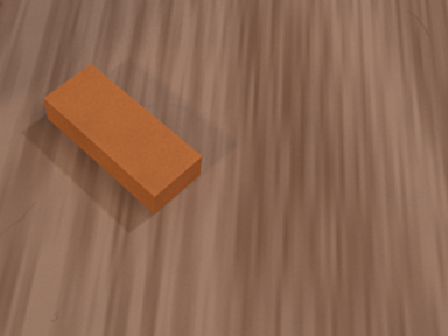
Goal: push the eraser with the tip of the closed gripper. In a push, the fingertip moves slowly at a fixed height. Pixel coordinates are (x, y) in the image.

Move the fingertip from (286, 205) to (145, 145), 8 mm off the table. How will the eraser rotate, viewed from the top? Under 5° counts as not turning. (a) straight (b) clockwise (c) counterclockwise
a
